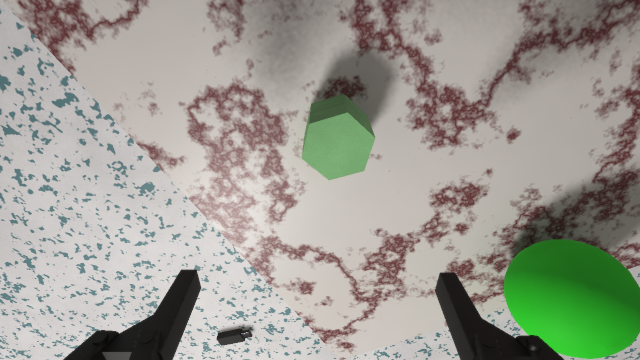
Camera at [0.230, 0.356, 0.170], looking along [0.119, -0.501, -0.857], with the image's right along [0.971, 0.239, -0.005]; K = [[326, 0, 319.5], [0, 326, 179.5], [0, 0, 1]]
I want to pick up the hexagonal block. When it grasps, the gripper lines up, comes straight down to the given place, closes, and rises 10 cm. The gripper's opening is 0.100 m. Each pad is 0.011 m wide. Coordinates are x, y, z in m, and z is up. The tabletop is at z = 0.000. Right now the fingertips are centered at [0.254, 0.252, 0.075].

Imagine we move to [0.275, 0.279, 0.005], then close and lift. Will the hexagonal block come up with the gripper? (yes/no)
no

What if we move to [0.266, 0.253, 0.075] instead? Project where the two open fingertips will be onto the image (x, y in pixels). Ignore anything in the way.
[228, 283] and [464, 285]

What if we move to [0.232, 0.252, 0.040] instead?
[176, 218] and [375, 220]

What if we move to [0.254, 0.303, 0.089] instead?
[193, 201] and [522, 205]
